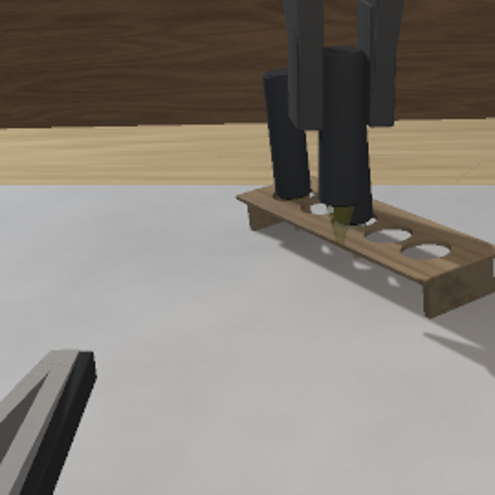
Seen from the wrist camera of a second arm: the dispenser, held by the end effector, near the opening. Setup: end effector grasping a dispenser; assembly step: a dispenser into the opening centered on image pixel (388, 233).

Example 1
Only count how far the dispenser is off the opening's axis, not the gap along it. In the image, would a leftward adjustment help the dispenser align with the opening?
No
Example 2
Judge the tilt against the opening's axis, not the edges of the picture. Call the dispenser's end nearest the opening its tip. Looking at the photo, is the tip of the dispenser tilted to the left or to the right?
To the left.
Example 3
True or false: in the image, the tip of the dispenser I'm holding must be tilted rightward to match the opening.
True
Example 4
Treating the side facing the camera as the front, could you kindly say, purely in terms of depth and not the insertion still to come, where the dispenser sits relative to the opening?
In front of it
